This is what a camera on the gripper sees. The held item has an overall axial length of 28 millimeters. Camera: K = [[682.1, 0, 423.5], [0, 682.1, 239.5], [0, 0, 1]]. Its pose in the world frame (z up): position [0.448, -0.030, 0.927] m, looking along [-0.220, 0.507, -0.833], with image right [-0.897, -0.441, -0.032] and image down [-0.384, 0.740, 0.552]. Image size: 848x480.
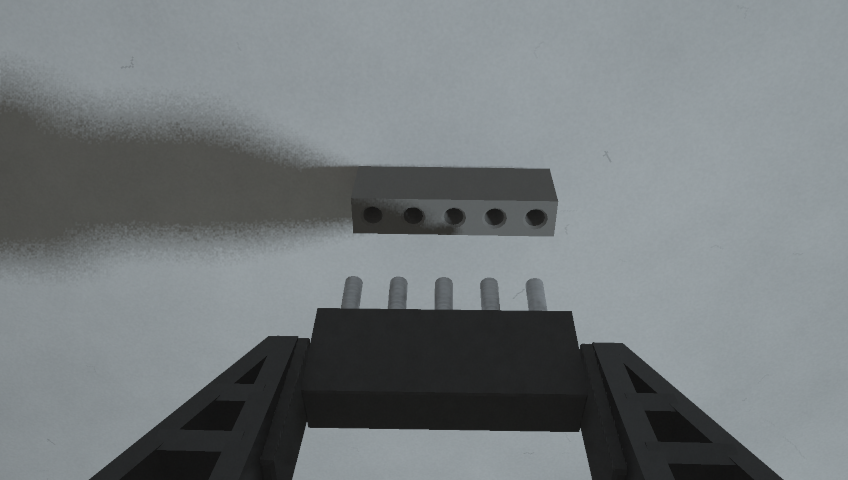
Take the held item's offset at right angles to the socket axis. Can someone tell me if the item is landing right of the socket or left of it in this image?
It's landing left of it.
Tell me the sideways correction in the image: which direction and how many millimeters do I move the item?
Right, 1.8 mm
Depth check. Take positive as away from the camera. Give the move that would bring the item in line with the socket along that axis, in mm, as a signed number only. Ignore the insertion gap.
-2.8
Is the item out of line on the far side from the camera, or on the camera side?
On the far side from the camera, 2.8 mm.
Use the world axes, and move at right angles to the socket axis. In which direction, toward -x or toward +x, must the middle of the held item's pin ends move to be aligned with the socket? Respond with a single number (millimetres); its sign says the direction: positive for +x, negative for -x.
-0.3
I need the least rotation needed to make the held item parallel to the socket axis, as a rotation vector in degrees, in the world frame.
[6, 3, 0]
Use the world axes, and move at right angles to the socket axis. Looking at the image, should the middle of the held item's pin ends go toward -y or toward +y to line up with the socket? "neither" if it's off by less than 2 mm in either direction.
-y
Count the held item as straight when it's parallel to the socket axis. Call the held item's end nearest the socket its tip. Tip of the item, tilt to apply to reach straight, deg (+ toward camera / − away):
-6°
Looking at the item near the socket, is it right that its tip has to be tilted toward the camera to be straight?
No
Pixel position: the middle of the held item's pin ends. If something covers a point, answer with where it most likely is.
(443, 283)
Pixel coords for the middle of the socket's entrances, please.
(453, 217)
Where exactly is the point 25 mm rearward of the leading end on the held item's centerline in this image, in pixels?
(443, 399)
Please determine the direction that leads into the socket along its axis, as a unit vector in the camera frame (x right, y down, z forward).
[0.03, -0.55, 0.83]
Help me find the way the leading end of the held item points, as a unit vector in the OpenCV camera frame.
[0.02, -0.64, 0.77]
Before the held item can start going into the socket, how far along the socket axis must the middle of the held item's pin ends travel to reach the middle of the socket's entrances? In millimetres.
17.8 mm
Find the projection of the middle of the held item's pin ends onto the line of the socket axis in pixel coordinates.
(454, 270)
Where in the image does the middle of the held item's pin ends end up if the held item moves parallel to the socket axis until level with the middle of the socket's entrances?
(444, 229)
